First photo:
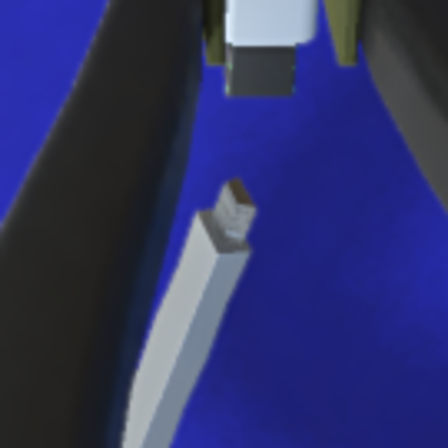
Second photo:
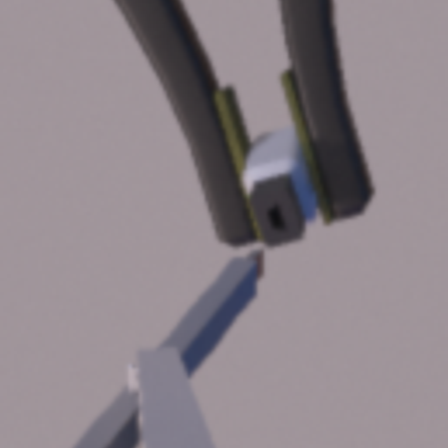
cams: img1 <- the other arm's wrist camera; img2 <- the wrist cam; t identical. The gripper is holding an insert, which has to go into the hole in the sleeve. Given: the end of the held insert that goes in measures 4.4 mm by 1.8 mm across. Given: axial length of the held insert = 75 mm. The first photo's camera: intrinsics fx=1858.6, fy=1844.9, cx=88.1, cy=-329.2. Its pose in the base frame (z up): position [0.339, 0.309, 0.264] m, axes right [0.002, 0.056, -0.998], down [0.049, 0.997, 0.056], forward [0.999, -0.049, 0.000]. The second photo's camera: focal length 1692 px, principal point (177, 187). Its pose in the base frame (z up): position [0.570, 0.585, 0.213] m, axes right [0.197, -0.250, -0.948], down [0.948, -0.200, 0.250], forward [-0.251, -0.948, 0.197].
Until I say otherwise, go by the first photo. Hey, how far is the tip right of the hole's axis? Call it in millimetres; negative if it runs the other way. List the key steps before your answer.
Tip at (239, 192), hole at (256, 62)
Gap along the axis ≈ 16.2 mm
Pushed straight in, it lands at (247, 72)
Its miss has a component of 8.9 px left
Scale that way ≈ 10.85 px/mm
Offset = 8.9 / 10.85 = 0.8 mm
=> -0.8
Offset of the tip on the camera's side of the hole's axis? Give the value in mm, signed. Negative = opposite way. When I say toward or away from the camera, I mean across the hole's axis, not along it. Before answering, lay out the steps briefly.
The first photo: tip at (239, 192), hole at (256, 62)
The second photo: tip at (257, 260), hole at (276, 218)
Let g be the gap along the axis, d the offset away from the first photo's camera, and s the offset to the right in the first photo
s ≈ -0.8 mm
In the first photo it looks 12.5 mm out along the axis: 0.72 g - 0.7 d = 12.5
In the second photo it looks 6.3 mm out along the axis: 0.42 g + 0.74 d - 0.52 s = 6.3
Solving: g = 16.2 mm, d = -1.2 mm
=> 1.2
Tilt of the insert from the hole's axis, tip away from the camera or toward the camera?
Away
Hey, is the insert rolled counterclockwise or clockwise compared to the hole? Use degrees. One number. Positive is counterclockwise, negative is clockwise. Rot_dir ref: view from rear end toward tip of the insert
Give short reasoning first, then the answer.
Across its tip, its midline runs from (231, 192) to (247, 191)
Matched to the hole, that would run from (230, 190) to (248, 193)
So it's rolled about 19° clockwise
=> -19
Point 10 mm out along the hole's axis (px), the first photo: (251, 138)
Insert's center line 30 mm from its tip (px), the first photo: (157, 397)
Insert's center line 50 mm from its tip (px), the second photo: (112, 439)
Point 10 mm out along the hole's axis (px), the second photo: (270, 247)
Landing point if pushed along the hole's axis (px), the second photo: (267, 213)
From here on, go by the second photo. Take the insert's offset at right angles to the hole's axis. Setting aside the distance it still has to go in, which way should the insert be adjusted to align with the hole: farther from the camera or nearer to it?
Farther
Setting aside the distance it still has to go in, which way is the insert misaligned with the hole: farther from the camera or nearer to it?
Nearer
